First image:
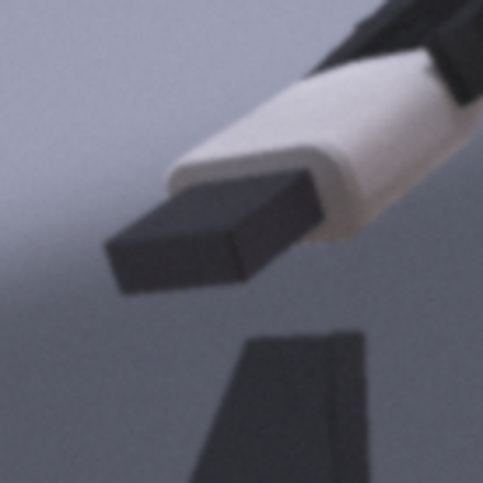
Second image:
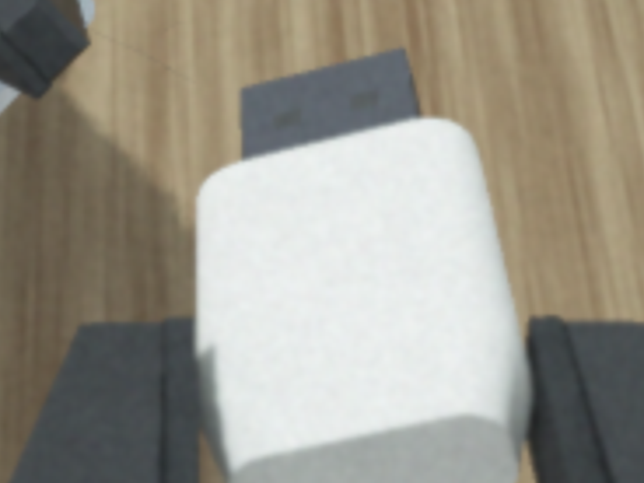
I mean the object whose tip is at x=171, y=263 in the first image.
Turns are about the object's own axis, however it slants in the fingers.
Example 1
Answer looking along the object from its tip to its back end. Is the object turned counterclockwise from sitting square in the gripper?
No

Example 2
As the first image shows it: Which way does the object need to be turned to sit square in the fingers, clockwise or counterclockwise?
Counterclockwise

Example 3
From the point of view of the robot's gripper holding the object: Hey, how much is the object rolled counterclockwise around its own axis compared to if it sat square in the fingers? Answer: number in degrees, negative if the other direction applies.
16

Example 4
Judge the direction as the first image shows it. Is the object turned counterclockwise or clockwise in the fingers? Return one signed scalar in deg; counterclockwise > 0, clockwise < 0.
-16
